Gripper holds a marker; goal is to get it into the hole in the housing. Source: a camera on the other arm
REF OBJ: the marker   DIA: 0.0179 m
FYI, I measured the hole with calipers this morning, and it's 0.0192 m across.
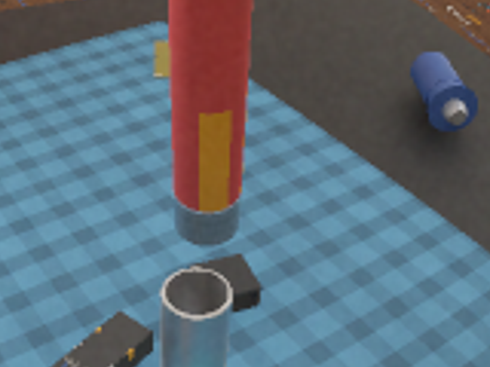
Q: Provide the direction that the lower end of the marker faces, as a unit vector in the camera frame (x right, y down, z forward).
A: [0.01, 0.66, 0.75]
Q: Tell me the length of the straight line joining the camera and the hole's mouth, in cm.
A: 22.3 cm
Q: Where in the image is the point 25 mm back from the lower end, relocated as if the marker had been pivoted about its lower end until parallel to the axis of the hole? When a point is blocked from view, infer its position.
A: [210, 149]
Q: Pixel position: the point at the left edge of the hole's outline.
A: [165, 290]
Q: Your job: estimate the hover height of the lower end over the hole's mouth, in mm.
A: 27.0
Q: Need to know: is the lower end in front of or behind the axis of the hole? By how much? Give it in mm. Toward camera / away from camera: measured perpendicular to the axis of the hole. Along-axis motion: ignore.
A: 0.2 mm in front
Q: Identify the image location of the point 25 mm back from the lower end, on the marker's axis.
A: [208, 157]
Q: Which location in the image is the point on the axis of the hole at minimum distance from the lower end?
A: [200, 223]
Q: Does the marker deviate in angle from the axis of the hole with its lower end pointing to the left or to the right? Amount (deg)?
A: 1° right
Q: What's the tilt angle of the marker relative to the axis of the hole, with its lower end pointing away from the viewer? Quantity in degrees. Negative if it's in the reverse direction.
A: +8
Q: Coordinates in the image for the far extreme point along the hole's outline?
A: [198, 269]
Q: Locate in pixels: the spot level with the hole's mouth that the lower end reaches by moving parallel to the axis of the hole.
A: [203, 292]
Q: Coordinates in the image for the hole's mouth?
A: [196, 291]
